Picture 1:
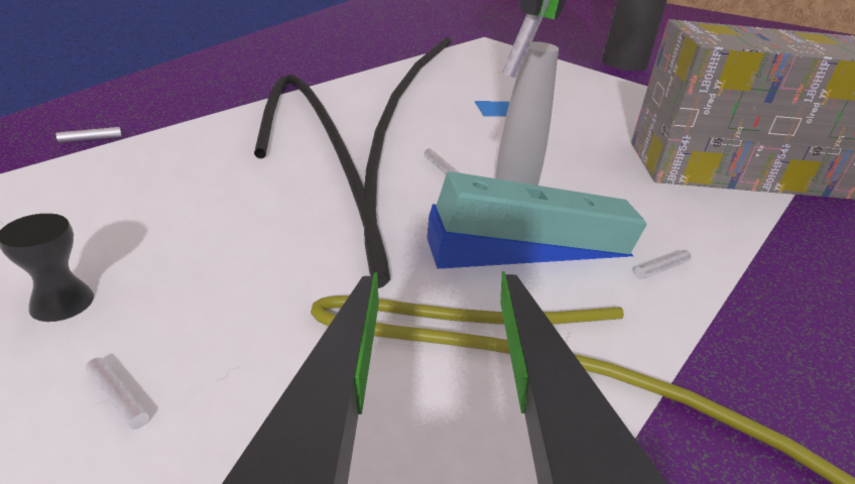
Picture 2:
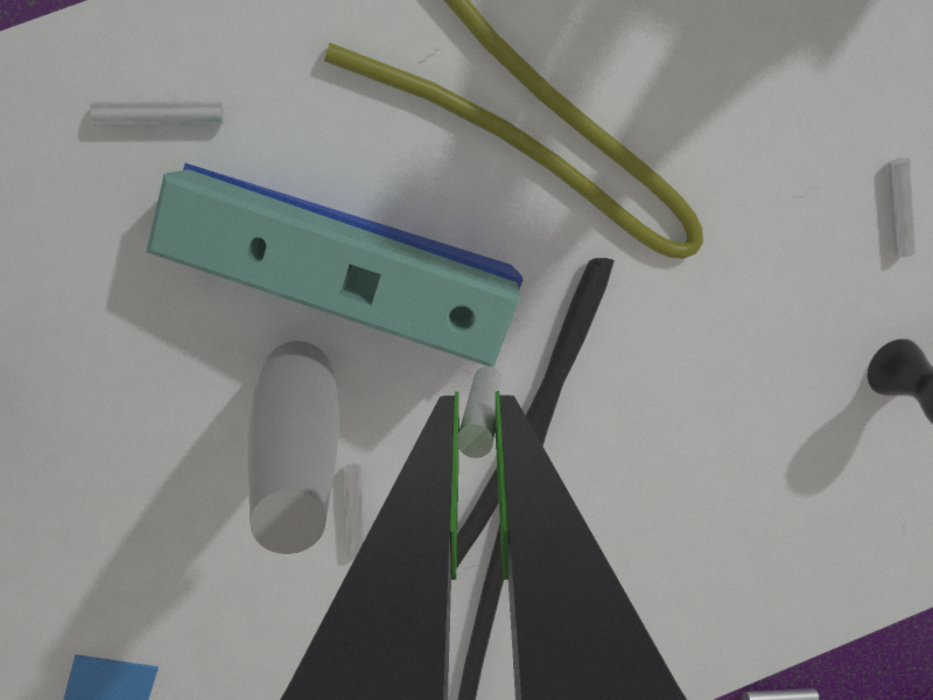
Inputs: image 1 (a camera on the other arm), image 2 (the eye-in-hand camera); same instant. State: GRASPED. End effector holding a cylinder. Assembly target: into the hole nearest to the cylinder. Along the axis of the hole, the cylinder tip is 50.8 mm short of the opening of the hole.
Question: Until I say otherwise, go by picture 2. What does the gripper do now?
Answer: Swing the cylinder's tail end 5° to the right, pivoting on its tip. Shift the cylinder 6.1 mm to the left. Then slide it straight in.
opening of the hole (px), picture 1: [480, 185]
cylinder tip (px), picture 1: [509, 74]
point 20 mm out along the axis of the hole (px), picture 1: [495, 145]
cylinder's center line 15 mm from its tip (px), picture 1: [525, 37]
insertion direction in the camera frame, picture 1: [-0.27, 0.81, 0.52]
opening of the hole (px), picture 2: [461, 318]
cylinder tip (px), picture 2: [487, 380]
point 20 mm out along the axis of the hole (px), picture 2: [460, 338]
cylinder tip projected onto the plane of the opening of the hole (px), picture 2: [483, 319]
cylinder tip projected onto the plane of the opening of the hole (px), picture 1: [469, 185]
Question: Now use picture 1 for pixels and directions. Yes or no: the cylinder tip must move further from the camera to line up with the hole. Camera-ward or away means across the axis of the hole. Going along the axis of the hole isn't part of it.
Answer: yes
